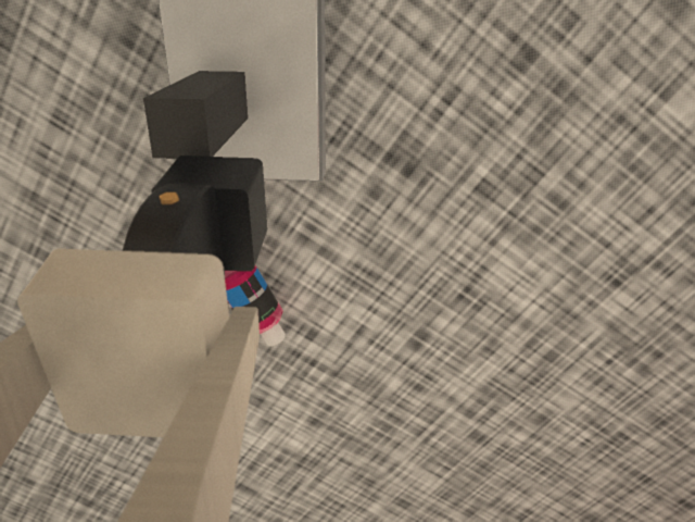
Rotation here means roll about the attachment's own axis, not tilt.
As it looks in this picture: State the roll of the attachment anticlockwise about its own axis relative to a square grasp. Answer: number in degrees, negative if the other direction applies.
-1
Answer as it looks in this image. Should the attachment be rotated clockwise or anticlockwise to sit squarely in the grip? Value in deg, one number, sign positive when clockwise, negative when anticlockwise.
-1
